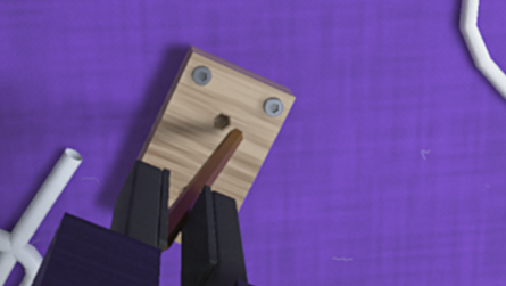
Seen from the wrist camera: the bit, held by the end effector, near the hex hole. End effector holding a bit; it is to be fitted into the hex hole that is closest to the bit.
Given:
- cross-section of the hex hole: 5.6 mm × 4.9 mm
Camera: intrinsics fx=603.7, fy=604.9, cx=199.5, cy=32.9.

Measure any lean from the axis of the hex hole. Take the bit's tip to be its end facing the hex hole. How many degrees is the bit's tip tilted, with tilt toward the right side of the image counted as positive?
17°
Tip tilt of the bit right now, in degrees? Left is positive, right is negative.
-17°
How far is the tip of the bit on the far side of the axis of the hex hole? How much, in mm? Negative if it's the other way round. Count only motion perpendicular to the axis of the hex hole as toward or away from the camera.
+3
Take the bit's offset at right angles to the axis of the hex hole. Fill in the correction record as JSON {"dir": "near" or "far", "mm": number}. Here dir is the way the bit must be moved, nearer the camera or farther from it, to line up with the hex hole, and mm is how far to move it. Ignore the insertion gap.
{"dir": "near", "mm": 3}
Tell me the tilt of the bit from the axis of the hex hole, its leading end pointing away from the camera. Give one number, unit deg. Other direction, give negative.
+10
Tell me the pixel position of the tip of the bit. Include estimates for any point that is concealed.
(236, 135)
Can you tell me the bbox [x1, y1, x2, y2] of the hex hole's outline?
[213, 114, 229, 129]
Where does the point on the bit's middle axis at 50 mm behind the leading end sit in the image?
(190, 197)
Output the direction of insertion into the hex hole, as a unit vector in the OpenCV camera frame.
[-0.07, -0.19, 0.98]
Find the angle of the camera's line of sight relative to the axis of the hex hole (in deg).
20 degrees
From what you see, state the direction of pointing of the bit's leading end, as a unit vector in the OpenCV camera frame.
[0.27, -0.12, 0.96]
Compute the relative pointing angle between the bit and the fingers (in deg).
19 degrees
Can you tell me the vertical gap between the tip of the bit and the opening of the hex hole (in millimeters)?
7 mm
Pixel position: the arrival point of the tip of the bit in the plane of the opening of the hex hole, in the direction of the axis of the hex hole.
(233, 127)
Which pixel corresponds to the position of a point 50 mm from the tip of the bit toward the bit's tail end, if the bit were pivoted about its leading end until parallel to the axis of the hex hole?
(265, 212)
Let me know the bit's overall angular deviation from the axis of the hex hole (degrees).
20 degrees
